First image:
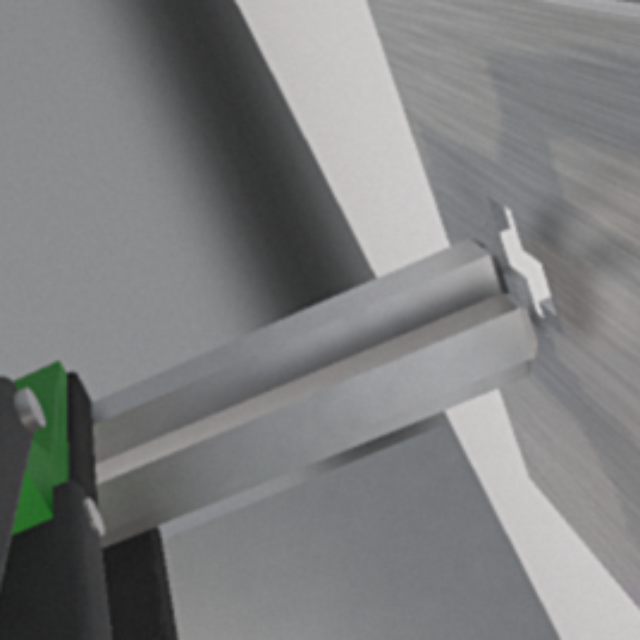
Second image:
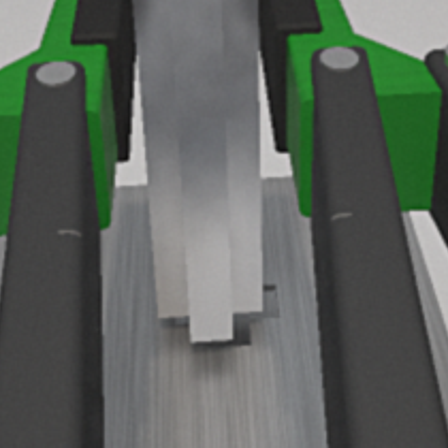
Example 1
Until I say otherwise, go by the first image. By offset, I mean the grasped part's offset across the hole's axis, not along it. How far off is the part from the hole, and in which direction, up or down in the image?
4 mm down
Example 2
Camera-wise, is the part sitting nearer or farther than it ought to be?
nearer
